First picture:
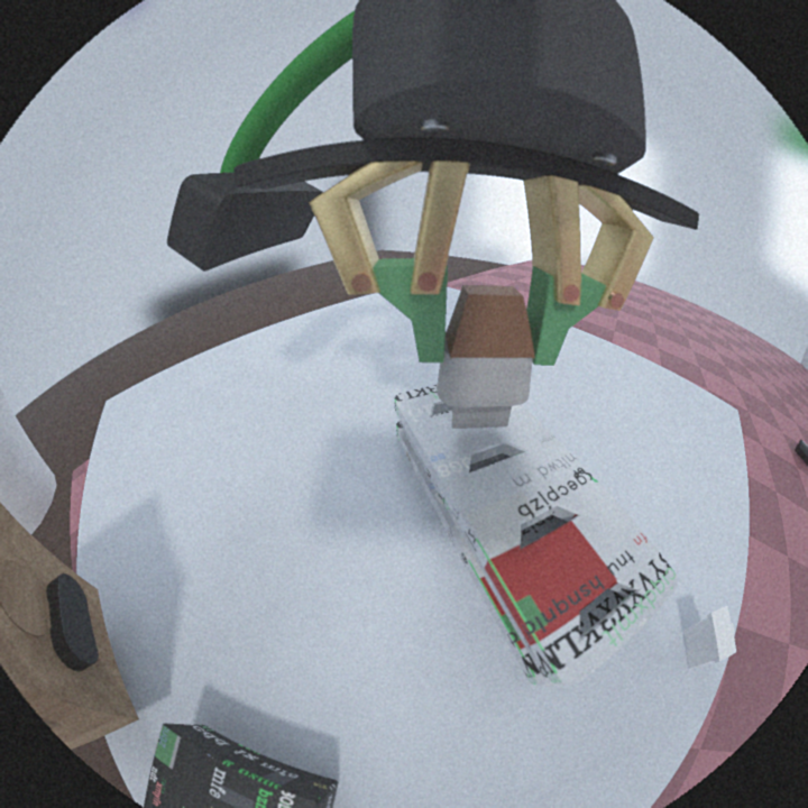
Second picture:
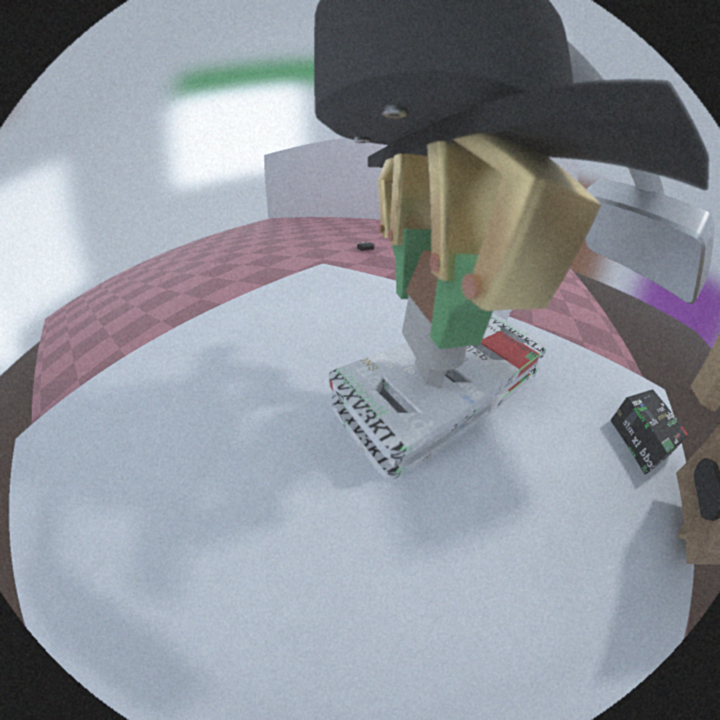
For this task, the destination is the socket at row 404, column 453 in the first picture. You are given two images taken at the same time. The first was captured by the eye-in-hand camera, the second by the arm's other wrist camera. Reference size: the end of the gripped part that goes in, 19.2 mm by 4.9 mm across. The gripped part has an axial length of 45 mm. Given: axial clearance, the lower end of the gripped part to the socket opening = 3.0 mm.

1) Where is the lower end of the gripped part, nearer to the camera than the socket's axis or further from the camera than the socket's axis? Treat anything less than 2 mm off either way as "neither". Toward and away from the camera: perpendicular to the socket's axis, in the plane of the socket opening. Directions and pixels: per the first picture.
nearer
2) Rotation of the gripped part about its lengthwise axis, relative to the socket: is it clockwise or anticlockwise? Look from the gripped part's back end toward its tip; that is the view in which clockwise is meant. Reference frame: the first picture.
clockwise
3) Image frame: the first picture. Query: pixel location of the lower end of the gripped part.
(478, 423)
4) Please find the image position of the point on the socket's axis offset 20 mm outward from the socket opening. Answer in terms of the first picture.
(457, 357)
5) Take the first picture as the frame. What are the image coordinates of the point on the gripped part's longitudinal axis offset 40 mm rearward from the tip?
(490, 308)
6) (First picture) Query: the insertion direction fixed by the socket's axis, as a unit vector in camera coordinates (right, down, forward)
[0.03, 0.80, 0.60]
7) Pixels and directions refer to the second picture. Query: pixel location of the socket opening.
(393, 396)
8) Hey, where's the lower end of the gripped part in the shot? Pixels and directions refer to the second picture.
(425, 373)
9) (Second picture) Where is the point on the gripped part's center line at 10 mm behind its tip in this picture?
(430, 352)
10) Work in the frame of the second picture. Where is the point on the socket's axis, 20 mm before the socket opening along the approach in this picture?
(398, 351)
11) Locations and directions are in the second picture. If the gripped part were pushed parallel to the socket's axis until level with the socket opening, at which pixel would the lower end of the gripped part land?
(424, 379)
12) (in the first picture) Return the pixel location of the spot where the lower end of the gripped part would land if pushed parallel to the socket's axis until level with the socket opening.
(477, 430)
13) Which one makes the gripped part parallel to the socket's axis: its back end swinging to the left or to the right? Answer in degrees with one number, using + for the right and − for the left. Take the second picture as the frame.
-1
